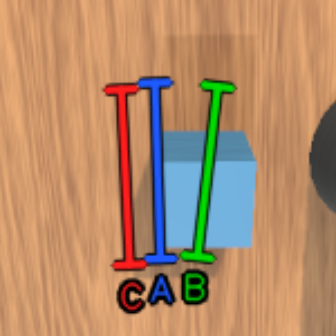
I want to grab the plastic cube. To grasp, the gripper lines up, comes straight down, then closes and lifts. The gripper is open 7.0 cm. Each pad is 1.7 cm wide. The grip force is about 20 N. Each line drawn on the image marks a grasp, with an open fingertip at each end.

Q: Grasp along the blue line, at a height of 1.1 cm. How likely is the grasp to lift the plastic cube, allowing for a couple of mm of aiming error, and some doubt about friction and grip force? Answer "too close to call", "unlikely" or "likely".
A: likely
